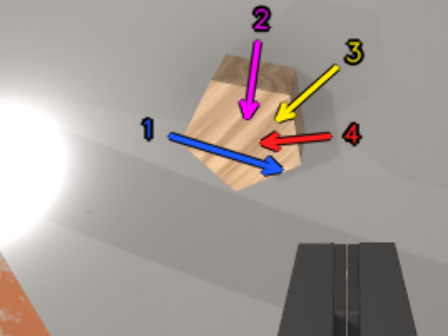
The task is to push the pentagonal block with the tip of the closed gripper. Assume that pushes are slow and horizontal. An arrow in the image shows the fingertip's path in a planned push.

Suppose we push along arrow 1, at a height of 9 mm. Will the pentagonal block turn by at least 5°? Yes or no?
Yes
